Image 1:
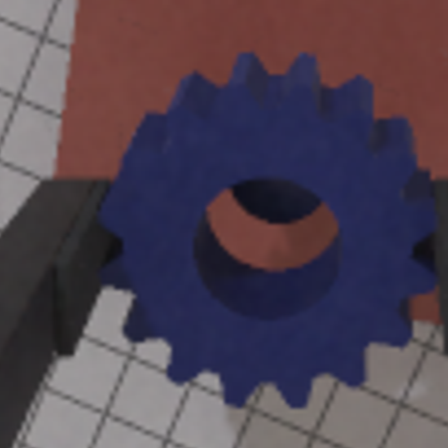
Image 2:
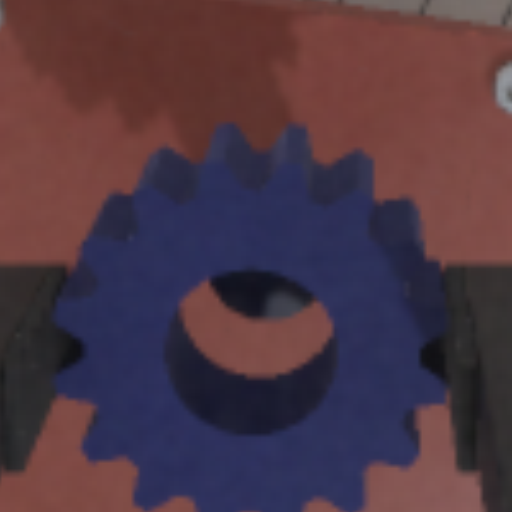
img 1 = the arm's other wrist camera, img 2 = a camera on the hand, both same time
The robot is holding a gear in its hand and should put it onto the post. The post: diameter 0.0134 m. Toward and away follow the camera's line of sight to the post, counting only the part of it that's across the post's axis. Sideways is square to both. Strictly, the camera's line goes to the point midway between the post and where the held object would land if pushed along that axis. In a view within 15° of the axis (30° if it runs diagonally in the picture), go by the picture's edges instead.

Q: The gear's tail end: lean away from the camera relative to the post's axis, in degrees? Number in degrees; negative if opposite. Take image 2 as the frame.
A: -1.5

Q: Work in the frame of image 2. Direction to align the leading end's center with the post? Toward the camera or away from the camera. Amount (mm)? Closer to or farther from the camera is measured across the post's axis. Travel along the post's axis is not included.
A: 0.3 mm away

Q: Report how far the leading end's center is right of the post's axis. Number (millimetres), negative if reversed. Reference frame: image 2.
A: -1.0

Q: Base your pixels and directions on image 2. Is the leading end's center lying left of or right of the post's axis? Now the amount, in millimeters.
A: 1.0 mm left
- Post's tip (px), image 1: (278,173)
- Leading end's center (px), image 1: (275,204)
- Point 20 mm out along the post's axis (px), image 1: (259,221)
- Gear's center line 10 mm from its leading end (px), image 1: (270,232)
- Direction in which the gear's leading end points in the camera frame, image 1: [0.00, -0.16, 0.99]
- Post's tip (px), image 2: (268,262)
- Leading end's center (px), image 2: (259,300)
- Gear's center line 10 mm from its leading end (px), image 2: (254,333)
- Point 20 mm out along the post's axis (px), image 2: (270,329)
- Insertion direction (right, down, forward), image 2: [-0.06, -0.19, 0.98]
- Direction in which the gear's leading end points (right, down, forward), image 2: [0.00, -0.16, 0.99]
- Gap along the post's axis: 12.4 mm
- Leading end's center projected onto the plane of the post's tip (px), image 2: (258,260)
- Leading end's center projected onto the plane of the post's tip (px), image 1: (286,175)

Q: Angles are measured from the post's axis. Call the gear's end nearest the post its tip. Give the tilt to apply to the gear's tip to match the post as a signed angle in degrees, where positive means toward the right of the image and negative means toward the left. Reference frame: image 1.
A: +3.8°
